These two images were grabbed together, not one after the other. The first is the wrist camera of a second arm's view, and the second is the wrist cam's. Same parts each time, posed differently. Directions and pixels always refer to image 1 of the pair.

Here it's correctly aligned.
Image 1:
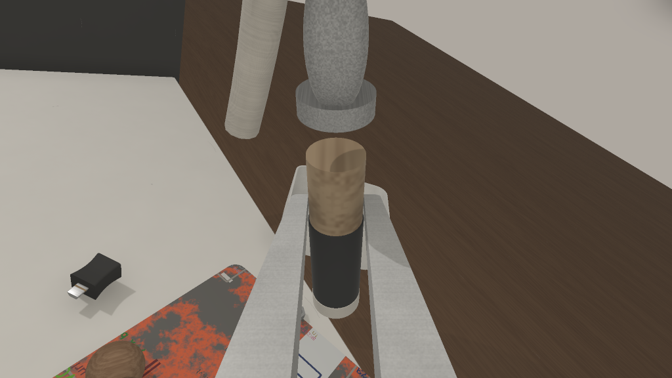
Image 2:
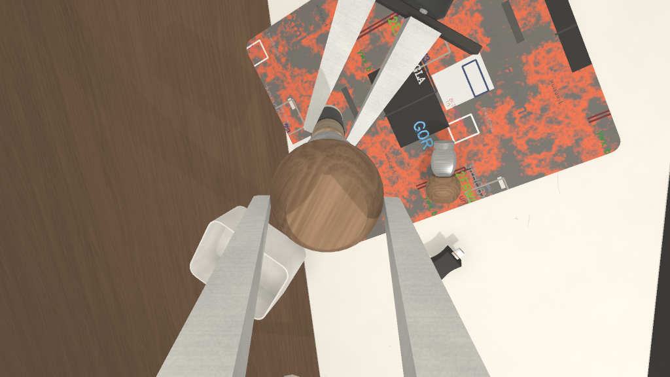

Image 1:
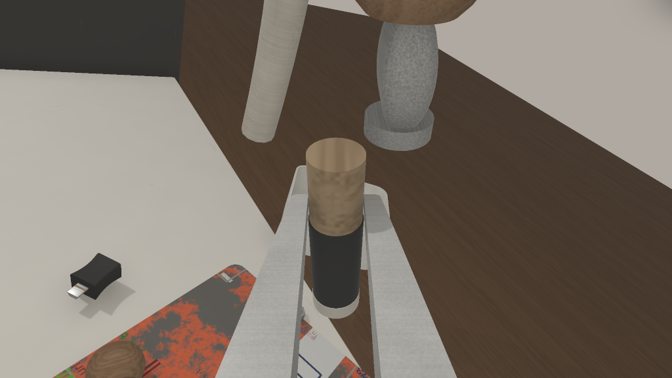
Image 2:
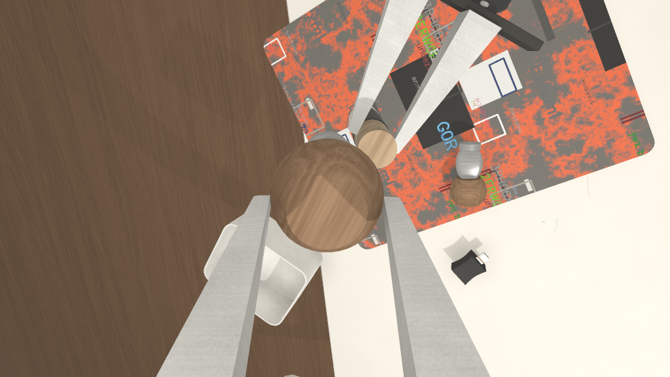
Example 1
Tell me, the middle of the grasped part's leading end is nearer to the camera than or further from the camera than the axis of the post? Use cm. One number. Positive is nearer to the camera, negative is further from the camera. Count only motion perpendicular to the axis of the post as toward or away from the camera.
-1.81
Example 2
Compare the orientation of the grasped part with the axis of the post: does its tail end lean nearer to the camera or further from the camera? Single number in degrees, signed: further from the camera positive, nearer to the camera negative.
0
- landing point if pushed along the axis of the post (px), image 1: (397, 132)

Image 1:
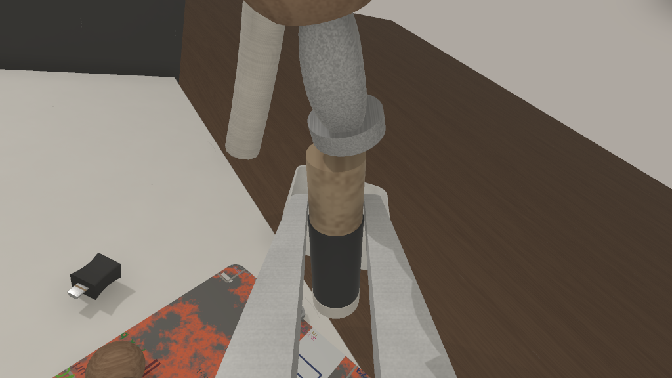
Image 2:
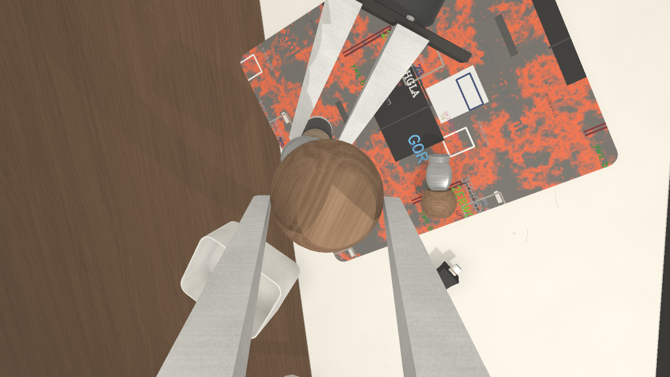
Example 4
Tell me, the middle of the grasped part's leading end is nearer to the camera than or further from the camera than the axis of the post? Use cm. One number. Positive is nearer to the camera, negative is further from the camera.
-0.19
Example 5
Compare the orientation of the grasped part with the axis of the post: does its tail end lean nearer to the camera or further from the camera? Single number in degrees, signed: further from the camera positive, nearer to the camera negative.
-5
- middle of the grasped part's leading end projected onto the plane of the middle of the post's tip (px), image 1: (348, 151)

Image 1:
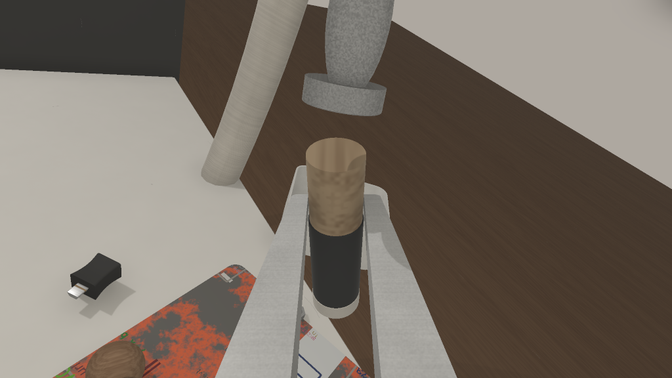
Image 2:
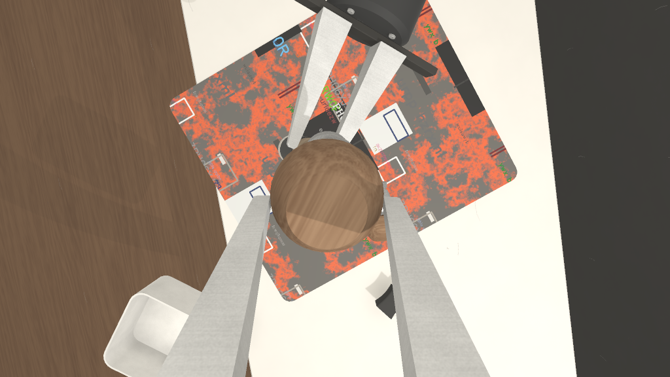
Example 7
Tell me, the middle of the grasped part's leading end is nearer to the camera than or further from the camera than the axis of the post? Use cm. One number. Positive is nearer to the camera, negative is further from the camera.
0.28
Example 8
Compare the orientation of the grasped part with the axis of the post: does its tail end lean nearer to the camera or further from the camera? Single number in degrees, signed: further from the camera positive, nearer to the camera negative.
18
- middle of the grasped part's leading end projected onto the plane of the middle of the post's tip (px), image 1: (341, 157)

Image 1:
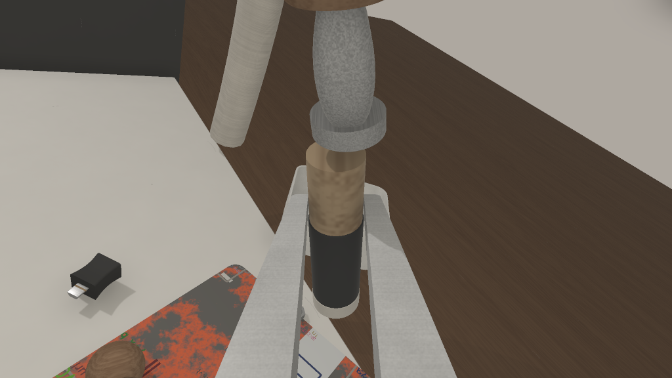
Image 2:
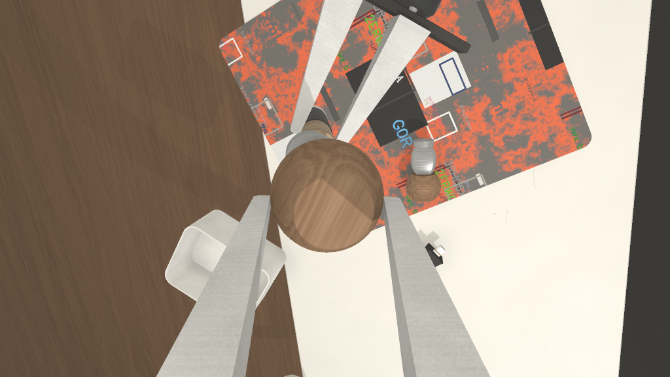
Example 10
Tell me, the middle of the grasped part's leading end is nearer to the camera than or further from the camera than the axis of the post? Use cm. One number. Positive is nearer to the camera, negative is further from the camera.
-0.25
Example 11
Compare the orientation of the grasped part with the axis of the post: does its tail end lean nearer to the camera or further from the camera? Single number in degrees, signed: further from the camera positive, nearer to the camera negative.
-2
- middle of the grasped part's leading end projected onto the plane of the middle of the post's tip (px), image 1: (348, 150)

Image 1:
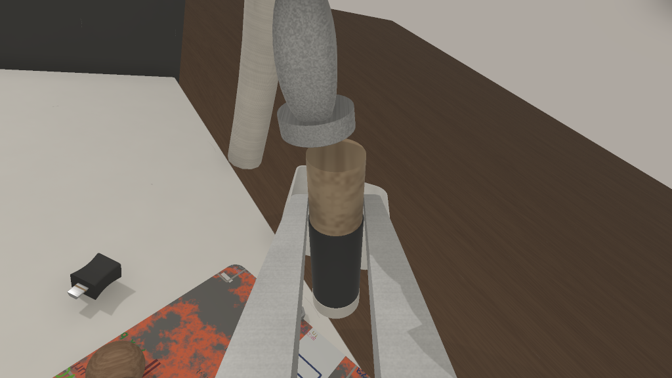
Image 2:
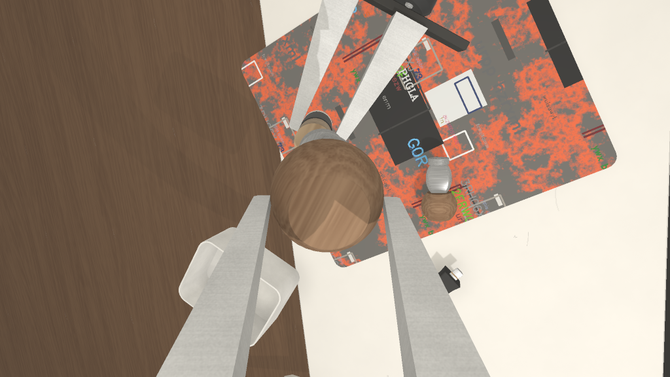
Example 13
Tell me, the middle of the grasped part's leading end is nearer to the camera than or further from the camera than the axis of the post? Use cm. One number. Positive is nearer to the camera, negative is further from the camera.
-0.11
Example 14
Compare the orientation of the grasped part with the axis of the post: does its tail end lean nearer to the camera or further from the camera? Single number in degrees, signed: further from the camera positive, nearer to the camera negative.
5
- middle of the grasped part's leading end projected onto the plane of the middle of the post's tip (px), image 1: (318, 152)
